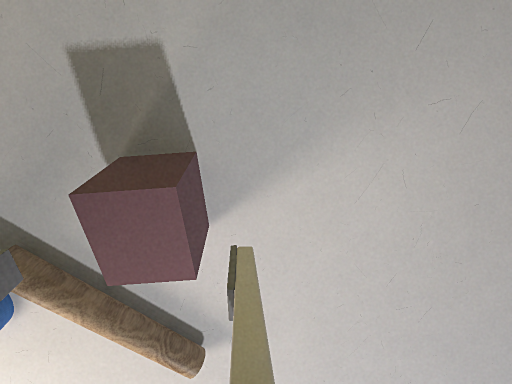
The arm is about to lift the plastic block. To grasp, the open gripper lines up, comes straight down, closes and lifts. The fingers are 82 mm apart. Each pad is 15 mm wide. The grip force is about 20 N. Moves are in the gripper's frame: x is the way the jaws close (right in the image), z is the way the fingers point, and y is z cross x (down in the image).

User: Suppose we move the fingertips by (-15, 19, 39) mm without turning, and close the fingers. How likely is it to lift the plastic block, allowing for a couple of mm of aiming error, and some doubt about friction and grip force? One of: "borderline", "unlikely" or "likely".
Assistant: unlikely
